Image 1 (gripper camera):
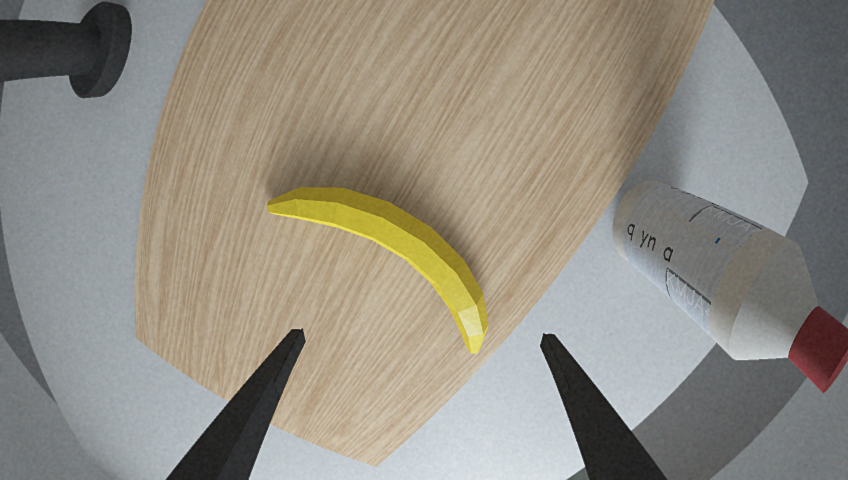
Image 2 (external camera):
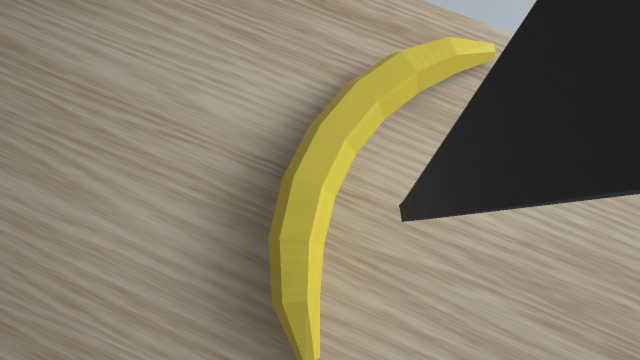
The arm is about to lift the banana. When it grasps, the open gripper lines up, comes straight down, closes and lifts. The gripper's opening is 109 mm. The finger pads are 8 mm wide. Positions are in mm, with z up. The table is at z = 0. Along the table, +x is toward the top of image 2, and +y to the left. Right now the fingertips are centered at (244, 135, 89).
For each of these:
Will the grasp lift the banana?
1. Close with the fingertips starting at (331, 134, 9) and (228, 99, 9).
Yes.
